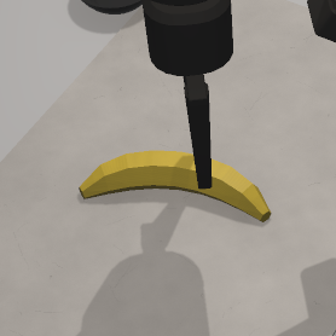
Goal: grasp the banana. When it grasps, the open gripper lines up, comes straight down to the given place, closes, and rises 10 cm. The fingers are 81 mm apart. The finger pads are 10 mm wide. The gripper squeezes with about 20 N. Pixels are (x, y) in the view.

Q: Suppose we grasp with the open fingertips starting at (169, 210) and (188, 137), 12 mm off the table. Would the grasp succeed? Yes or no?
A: Yes
